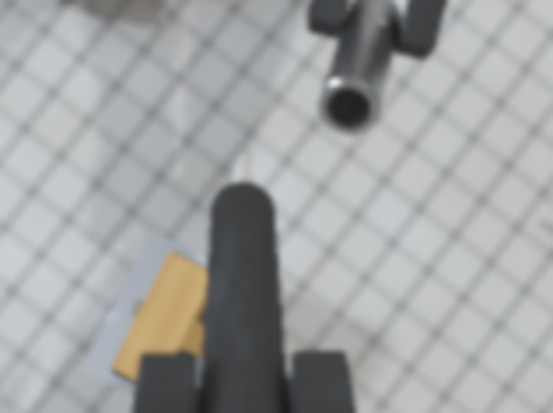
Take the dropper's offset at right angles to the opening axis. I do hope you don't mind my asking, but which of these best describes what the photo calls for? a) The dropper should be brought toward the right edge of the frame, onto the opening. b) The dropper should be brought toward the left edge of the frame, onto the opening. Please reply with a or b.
a

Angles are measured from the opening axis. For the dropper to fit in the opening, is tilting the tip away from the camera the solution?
No

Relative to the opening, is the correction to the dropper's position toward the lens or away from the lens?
Toward the lens

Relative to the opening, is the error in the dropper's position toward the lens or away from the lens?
Away from the lens

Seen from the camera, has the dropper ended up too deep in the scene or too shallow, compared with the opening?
Too deep

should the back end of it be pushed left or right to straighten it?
left

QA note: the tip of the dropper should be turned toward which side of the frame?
Right
